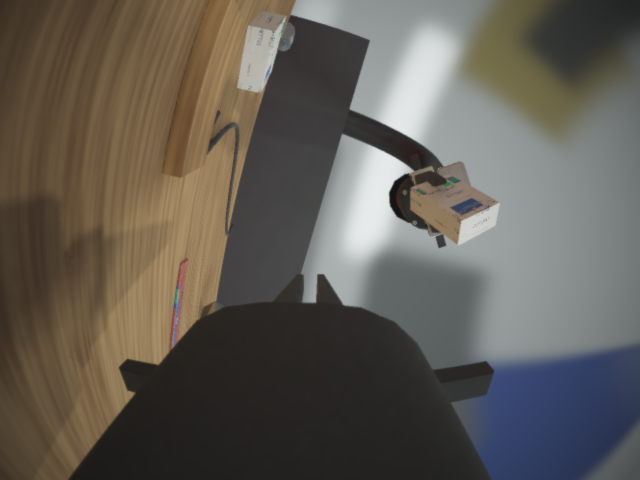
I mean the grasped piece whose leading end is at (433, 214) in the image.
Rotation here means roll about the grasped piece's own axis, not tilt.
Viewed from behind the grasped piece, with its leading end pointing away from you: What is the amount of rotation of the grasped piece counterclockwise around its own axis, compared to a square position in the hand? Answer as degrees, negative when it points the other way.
+32
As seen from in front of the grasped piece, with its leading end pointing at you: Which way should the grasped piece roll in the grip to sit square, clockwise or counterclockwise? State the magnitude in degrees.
Counterclockwise, 32°
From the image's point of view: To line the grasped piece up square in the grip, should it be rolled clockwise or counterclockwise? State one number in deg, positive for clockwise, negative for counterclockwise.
-32
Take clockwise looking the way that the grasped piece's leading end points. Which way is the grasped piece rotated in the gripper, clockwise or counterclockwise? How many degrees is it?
Counterclockwise, 32°
